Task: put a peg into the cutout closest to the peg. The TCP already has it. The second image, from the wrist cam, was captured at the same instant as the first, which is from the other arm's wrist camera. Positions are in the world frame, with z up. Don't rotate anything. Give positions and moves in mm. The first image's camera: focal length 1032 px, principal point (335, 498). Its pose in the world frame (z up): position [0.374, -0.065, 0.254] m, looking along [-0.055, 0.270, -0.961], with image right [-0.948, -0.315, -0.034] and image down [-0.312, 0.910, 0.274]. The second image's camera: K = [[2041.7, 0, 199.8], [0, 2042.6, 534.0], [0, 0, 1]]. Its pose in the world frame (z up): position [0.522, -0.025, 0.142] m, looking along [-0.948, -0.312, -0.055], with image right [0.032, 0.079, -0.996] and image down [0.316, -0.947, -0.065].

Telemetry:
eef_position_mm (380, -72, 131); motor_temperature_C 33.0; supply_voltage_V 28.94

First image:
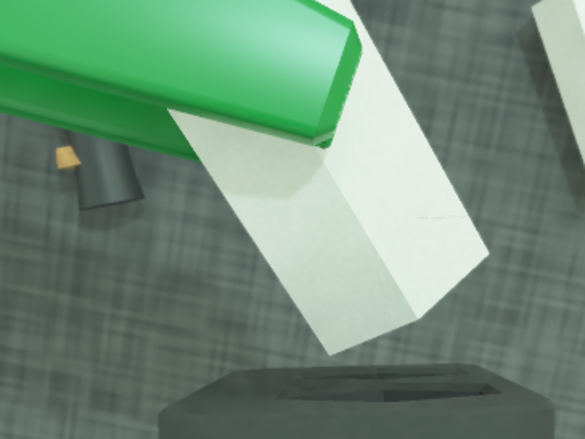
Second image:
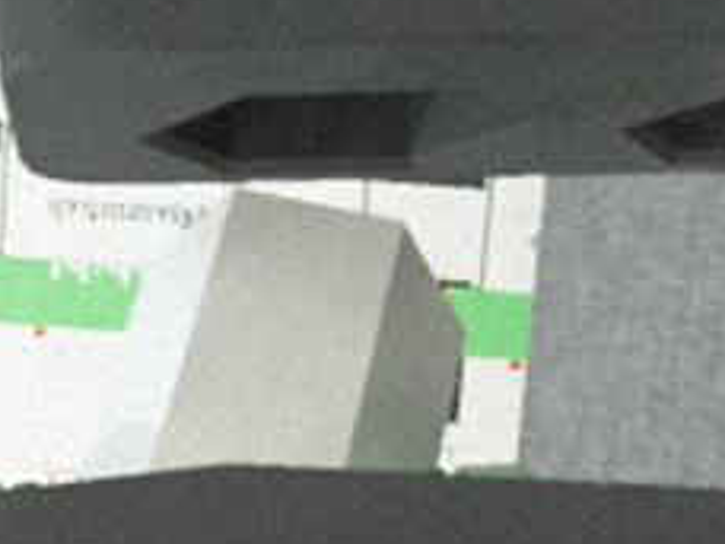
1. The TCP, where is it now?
(380, -72, 131)

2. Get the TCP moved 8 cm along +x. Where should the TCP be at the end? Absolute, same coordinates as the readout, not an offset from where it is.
(460, -72, 131)
